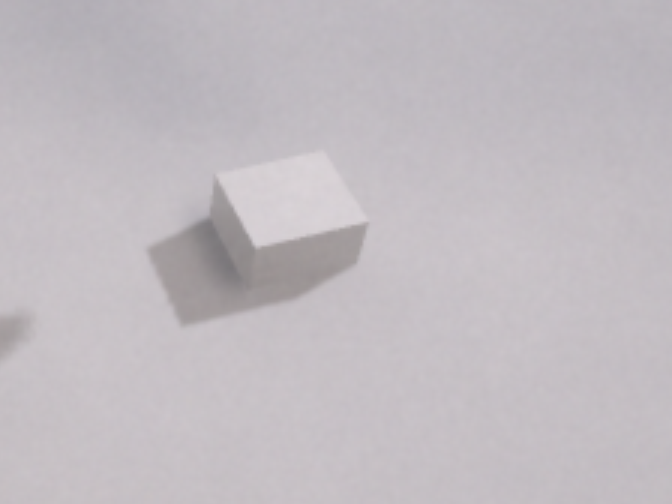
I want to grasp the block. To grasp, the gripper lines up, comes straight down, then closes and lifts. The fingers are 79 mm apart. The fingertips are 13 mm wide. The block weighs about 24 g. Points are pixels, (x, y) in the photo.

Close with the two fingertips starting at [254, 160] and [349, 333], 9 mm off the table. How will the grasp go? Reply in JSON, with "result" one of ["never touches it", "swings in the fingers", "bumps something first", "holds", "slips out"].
{"result": "holds"}
